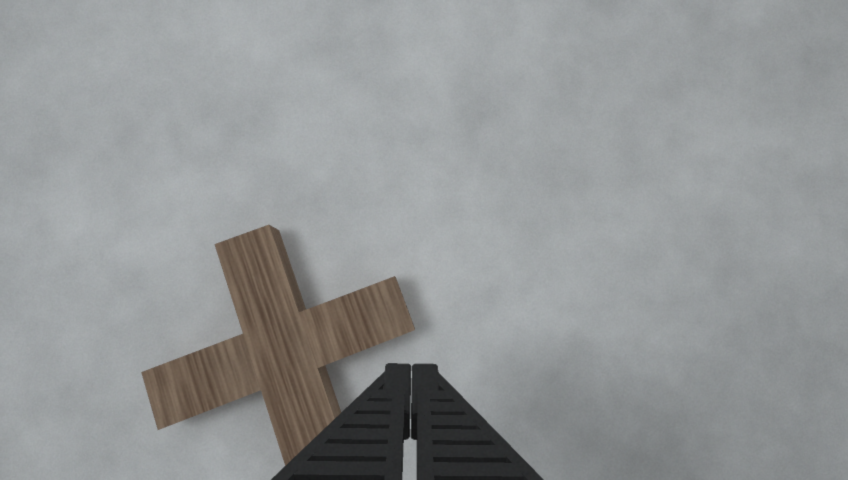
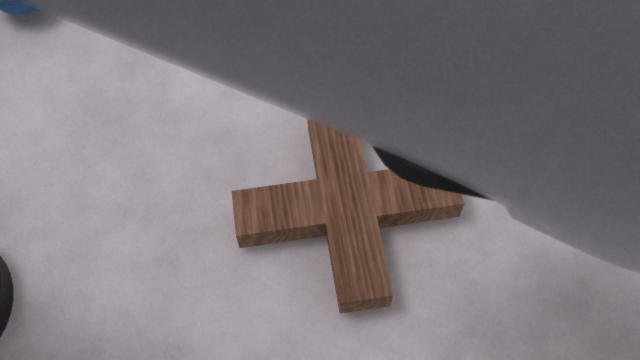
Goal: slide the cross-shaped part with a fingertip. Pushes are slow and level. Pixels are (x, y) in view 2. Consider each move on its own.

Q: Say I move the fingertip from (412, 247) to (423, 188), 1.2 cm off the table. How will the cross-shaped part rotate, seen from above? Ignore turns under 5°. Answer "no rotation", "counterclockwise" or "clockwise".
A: counterclockwise

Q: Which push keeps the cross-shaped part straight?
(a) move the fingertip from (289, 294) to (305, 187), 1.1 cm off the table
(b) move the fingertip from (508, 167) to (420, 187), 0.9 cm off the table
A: (b)

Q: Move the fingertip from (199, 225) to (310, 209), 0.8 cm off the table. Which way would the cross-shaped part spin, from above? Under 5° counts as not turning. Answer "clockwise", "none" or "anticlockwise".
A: none

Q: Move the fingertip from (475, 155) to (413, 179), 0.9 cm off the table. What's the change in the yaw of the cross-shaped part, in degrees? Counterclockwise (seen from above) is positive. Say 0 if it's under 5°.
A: 0

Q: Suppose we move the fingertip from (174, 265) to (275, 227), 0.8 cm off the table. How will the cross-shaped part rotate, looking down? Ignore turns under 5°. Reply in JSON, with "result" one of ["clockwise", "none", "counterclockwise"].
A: {"result": "none"}
